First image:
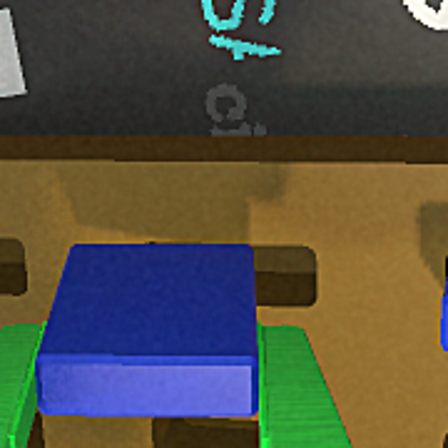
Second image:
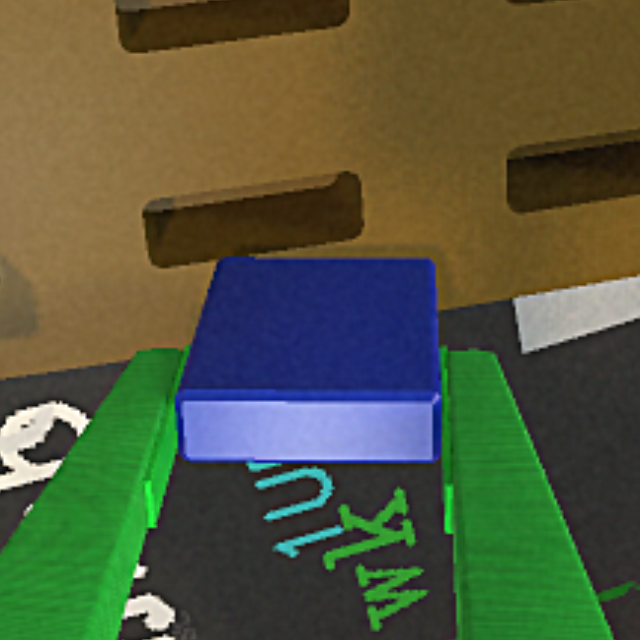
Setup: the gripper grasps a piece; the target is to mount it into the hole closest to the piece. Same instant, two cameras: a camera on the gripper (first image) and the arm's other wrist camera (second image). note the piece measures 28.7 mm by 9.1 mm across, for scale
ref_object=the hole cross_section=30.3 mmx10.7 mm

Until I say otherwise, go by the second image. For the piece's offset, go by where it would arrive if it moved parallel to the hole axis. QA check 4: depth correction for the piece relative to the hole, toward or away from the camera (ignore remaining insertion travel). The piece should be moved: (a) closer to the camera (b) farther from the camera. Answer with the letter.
a

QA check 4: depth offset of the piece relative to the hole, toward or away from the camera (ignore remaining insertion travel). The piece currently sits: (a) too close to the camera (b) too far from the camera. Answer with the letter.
b

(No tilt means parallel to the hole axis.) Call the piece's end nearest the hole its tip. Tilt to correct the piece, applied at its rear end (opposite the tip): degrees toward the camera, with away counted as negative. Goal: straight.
-9°

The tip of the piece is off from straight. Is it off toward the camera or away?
away
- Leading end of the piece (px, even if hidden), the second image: (325, 286)
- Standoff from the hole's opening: 12.7 mm
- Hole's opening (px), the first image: (226, 274)
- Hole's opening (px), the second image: (254, 220)
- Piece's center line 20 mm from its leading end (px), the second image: (317, 353)
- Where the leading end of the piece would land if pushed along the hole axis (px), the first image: (183, 245)
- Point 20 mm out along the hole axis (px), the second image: (278, 288)
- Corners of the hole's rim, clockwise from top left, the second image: (140, 201), (360, 169), (364, 238), (150, 270)
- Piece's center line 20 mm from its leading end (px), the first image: (154, 324)
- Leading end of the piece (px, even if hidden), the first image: (161, 268)

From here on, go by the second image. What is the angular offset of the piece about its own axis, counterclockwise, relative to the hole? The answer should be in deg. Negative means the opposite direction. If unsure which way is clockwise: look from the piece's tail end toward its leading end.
-3

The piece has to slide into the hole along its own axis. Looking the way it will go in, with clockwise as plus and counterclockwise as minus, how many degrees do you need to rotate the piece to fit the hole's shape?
-3°
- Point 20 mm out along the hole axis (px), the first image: (194, 315)

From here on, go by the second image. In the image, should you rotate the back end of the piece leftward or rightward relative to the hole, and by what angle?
Rightward, 12°

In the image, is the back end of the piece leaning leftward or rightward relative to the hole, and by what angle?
Leftward, 12°
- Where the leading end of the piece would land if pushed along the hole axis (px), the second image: (308, 243)

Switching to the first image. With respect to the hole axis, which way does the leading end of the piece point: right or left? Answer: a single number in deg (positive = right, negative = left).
-14
